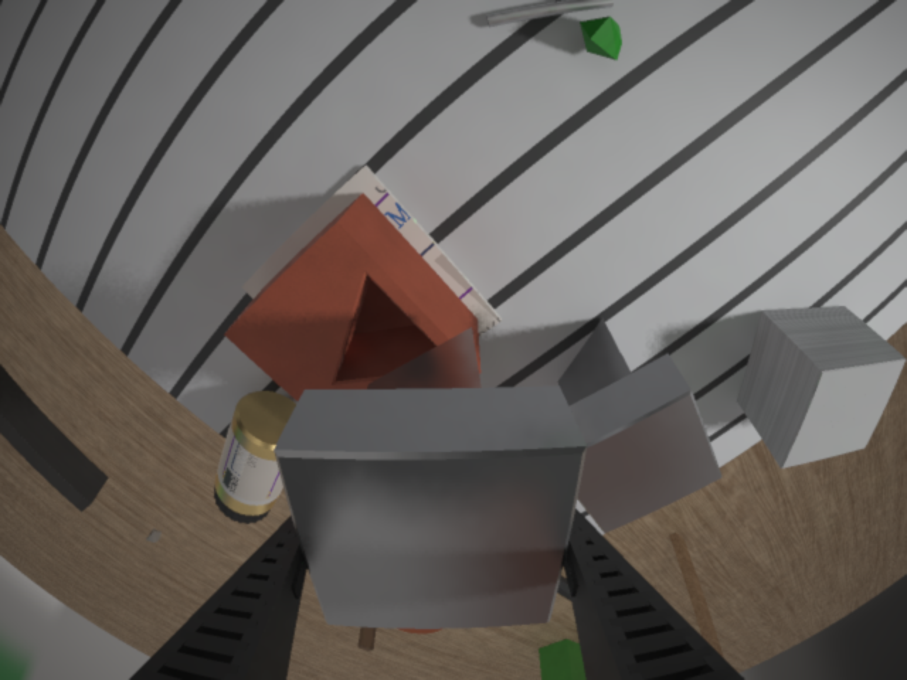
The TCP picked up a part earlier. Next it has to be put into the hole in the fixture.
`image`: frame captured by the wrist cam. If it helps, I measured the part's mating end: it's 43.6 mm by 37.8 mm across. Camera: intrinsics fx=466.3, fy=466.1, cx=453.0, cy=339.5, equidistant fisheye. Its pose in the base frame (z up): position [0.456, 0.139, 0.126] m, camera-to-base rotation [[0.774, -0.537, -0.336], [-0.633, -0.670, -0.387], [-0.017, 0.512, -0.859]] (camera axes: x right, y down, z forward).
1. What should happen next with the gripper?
Swing the part's back end 9 deg further from the camera, pivoting on its tip. Turn it 39 deg anticlockwise, as seen from its back end. Move the part 22 mm to the left and 2 mm nearer to the camera. Then guide it straight in.
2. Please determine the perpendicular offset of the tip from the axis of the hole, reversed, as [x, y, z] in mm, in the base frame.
[-12.4, 17.9, 0.0]
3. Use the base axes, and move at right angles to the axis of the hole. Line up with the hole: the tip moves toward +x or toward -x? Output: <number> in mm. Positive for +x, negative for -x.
-12
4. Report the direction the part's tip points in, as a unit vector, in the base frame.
[-0.12, -0.09, -0.99]
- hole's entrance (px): (384, 345)
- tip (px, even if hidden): (436, 382)
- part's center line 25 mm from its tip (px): (435, 418)
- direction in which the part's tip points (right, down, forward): [-0.02, -0.38, 0.92]
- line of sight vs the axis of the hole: 33 deg
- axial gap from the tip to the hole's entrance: 16 mm
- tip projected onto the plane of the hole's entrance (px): (438, 358)
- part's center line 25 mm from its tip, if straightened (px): (433, 427)
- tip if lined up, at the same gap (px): (378, 367)
